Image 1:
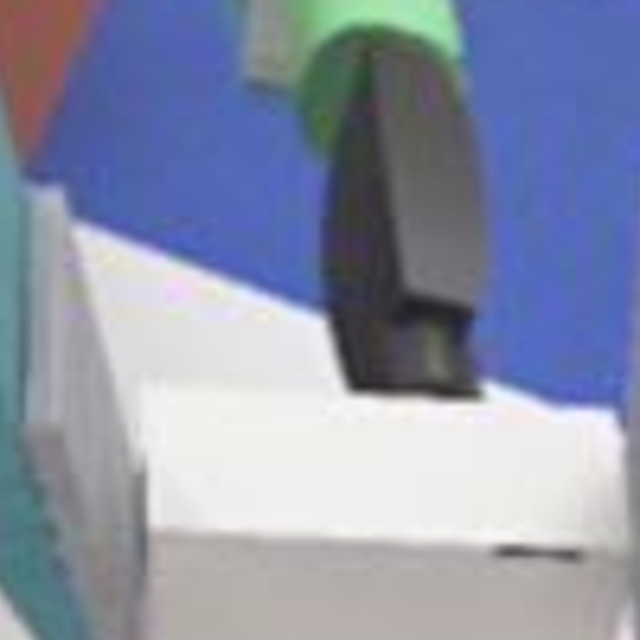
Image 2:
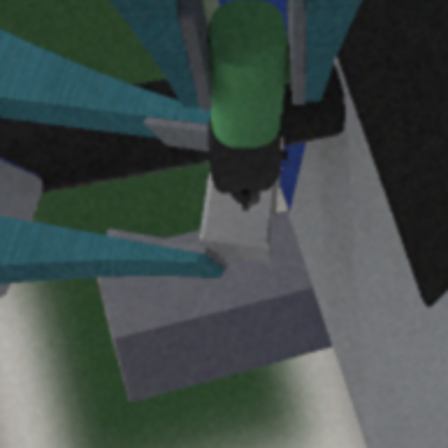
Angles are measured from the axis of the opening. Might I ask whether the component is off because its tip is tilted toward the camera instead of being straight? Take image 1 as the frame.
Yes
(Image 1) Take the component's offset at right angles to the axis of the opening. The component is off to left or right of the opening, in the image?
Right
